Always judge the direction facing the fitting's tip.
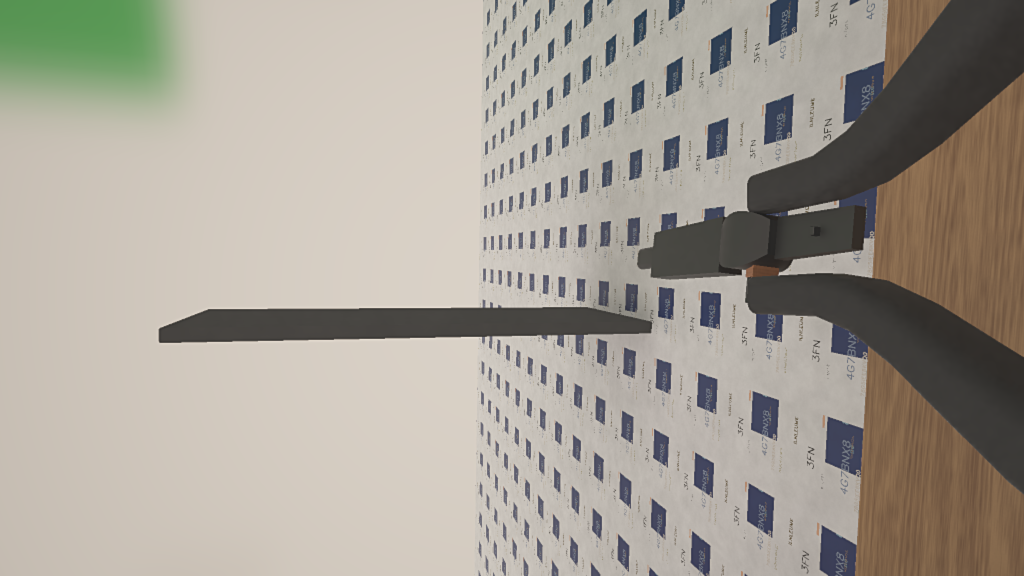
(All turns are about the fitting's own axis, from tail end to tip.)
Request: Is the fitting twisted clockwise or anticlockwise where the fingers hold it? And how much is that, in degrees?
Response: 6° anticlockwise
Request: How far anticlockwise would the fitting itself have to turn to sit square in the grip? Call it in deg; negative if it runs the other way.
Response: -6
